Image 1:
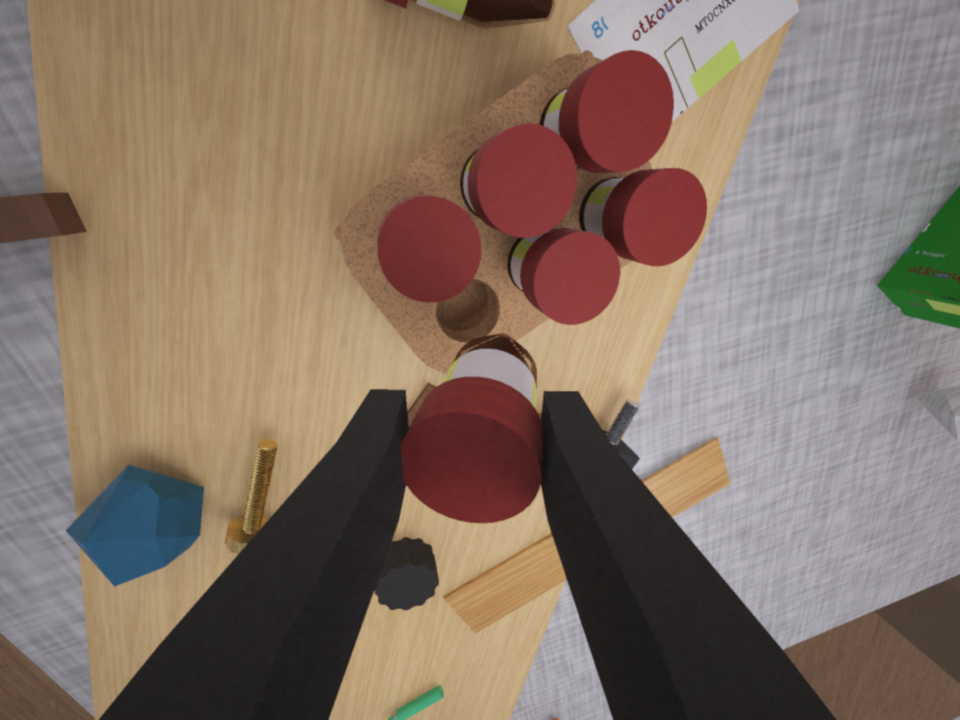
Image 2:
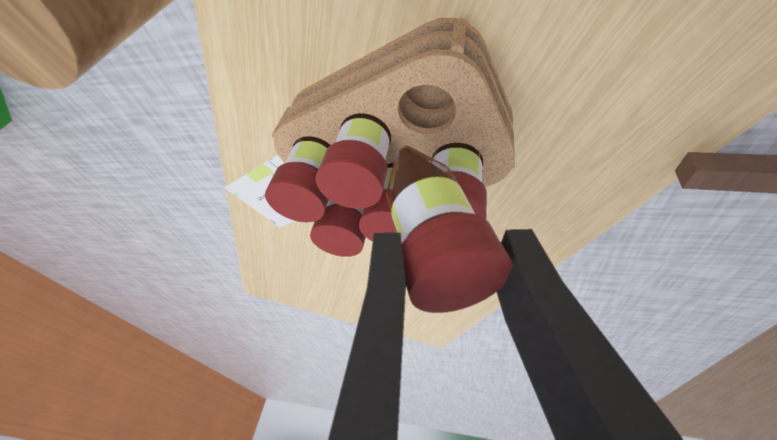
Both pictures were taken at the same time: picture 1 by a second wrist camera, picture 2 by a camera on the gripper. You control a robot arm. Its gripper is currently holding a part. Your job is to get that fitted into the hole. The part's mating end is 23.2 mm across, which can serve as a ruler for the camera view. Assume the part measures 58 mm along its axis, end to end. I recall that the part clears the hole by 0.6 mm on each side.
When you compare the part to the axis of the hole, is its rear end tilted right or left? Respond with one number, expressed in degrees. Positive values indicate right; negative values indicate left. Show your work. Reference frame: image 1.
Tip at [503, 341]
50 mm back along its center line: [475, 444]
If it were straight, that would be at [572, 422]
The difference has a component of 89.8 px left
At about 4.63 px/mm, that's 89.8 / 4.63 = 19.4 mm
Its rear end leans asin(19.4 / 50) = 23° that way, so its tip points right
Answer: -23

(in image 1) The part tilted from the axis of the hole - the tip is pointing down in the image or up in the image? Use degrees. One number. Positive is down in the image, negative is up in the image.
-6

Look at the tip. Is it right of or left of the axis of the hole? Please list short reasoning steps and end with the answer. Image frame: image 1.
Tip at [503, 341], hole at [468, 311]
Gap along the axis ≈ 28.5 mm
Pushed straight in, it lands at [481, 316]
Its miss has a component of 13.3 px right
Scale that way ≈ 2.62 px/mm
Offset = 13.3 / 2.62 = 5.1 mm
Answer: Right

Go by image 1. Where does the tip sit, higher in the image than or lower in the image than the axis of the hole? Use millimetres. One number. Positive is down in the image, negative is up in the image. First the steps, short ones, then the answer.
Tip at [503, 341], hole at [468, 311]
Gap along the axis ≈ 28.5 mm
Pushed straight in, it lands at [481, 316]
Its miss has a component of 5.4 px down in the image
Scale that way ≈ 2.59 px/mm
Offset = 5.4 / 2.59 = 2.1 mm
Answer: 2.1
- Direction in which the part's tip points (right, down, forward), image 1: [0.16, -0.47, 0.87]
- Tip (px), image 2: [404, 151]
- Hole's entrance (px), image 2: [426, 111]
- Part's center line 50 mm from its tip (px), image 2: [450, 259]
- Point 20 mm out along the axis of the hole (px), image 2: [420, 142]
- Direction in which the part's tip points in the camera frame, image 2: [-0.21, -0.71, 0.67]
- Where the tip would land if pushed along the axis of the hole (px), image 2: [414, 105]
